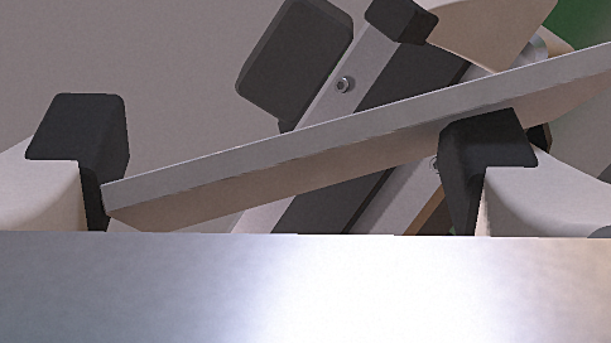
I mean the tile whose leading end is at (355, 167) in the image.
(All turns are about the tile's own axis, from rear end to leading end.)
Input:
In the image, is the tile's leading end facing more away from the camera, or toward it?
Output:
Away

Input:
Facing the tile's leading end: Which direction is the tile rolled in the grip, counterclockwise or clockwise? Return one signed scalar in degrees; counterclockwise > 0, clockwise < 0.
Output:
-17

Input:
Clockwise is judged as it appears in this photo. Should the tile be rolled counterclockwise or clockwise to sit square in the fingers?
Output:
Clockwise

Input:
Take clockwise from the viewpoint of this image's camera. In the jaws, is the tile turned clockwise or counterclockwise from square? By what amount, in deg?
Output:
Counterclockwise, 17 deg
